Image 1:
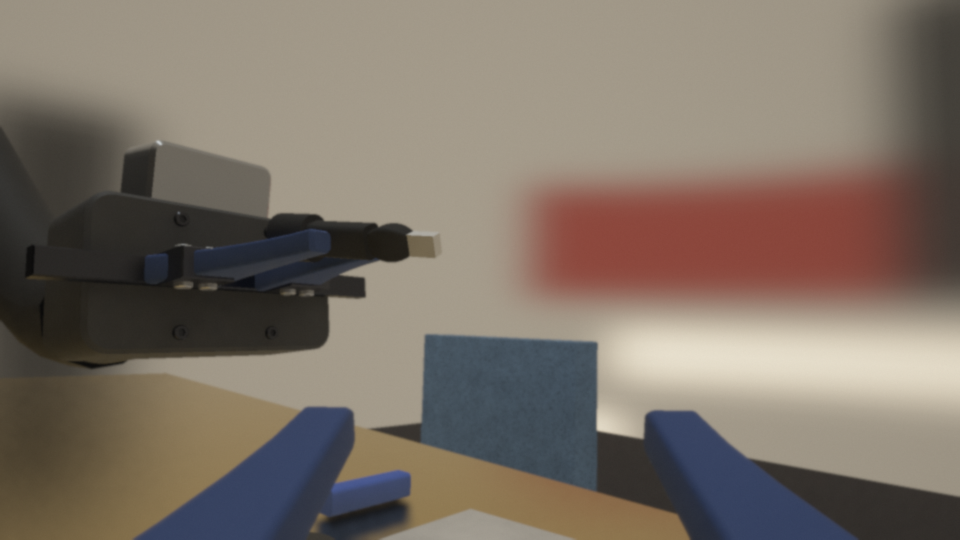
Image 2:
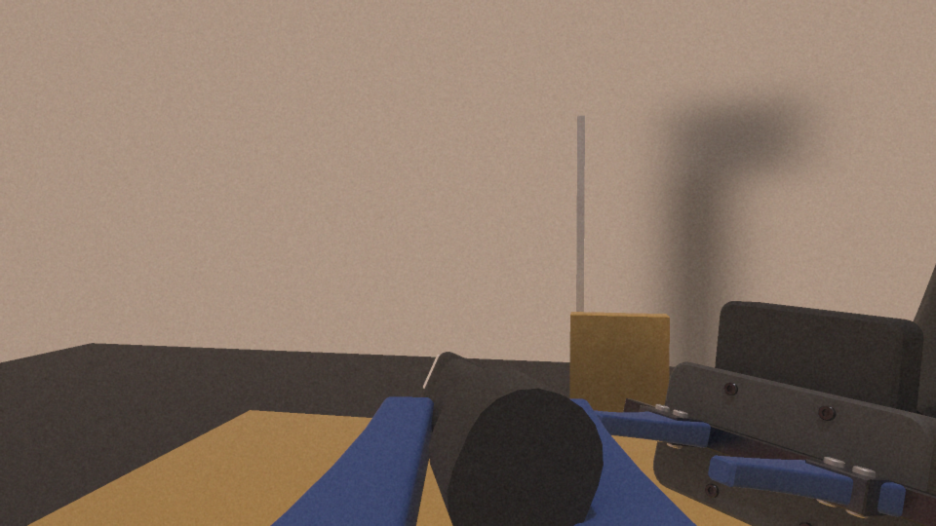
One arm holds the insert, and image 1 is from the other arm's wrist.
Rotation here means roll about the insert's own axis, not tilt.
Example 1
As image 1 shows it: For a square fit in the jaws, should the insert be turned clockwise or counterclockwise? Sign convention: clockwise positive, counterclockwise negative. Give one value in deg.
24.2
